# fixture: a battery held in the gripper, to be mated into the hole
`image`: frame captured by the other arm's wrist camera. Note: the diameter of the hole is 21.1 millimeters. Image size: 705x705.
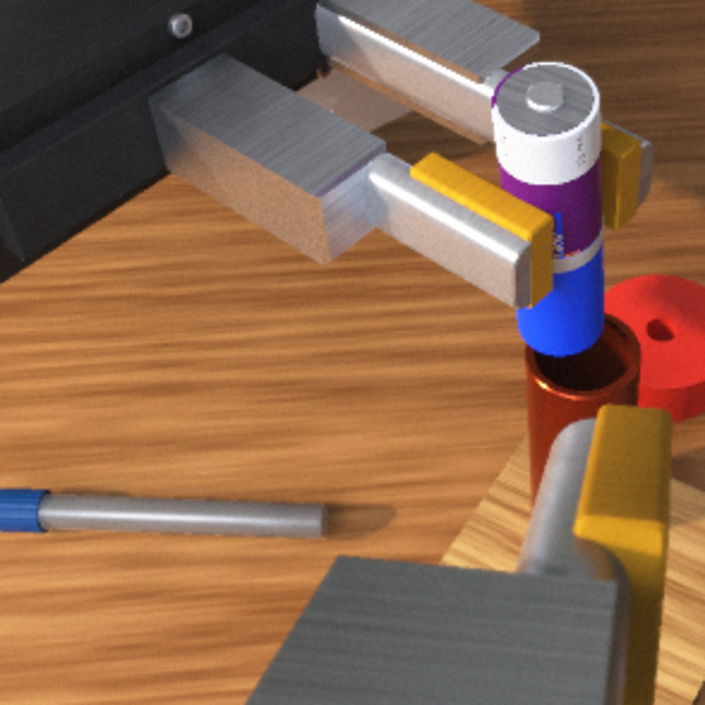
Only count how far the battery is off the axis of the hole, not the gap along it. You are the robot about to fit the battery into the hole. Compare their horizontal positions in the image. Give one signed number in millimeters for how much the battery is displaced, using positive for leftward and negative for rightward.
+4.7 mm
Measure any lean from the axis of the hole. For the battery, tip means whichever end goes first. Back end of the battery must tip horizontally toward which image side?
Right
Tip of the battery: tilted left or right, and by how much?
Right by 2°
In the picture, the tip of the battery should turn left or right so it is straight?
left
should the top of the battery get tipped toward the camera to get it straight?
no
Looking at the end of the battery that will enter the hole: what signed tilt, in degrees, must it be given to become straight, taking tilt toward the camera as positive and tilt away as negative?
6°
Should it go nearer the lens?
Yes
